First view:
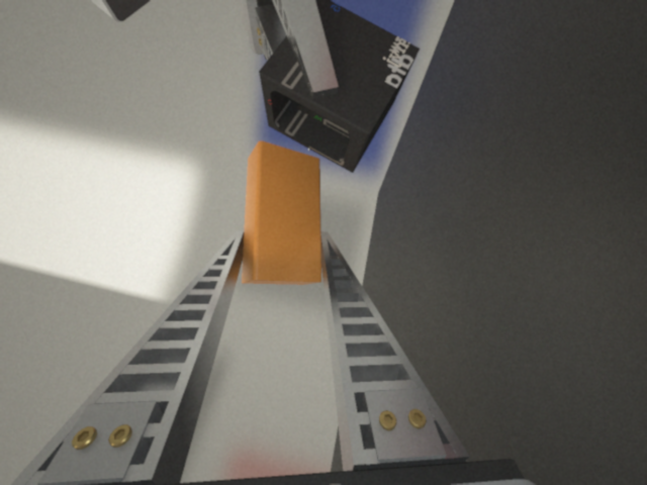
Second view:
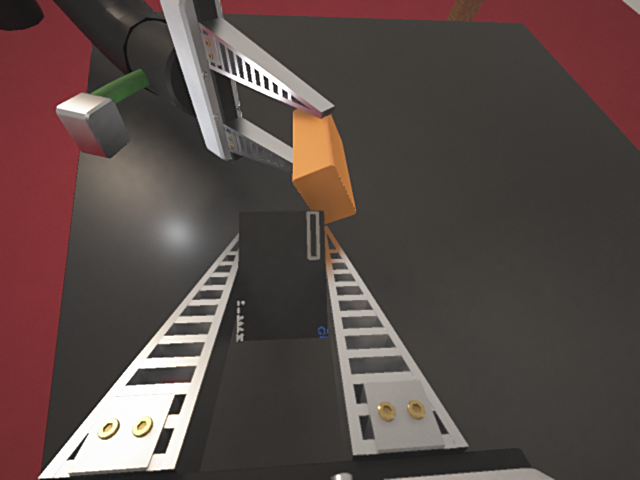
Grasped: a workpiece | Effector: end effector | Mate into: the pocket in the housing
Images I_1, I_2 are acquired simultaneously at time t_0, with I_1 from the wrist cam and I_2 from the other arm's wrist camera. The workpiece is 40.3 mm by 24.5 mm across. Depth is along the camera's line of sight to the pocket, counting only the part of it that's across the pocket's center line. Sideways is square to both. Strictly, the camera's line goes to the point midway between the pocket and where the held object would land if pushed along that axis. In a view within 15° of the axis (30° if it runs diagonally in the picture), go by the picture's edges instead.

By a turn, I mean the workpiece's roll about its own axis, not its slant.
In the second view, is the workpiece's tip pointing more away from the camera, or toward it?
toward
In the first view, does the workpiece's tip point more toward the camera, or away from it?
away
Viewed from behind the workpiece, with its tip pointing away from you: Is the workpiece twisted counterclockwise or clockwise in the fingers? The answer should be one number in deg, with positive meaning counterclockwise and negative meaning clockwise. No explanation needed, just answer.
-26
